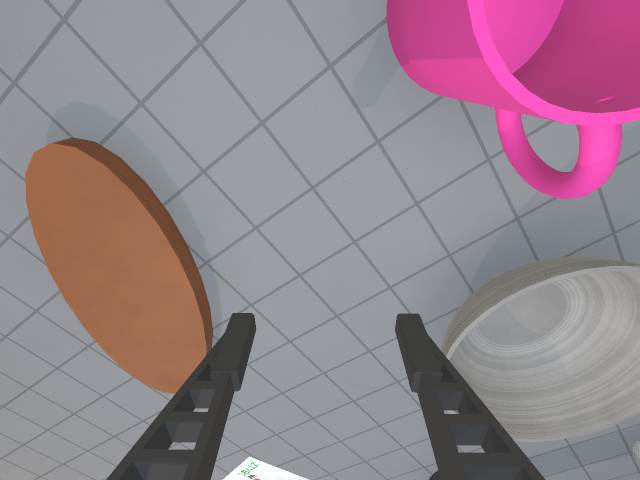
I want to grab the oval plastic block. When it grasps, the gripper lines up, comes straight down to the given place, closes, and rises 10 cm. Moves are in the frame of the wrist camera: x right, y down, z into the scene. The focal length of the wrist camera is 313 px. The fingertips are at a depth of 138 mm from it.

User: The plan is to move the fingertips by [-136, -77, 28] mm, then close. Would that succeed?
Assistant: No

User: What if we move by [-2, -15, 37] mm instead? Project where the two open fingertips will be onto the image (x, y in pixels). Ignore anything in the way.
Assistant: [265, 277] and [375, 278]

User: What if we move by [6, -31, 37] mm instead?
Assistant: [280, 250] and [391, 250]
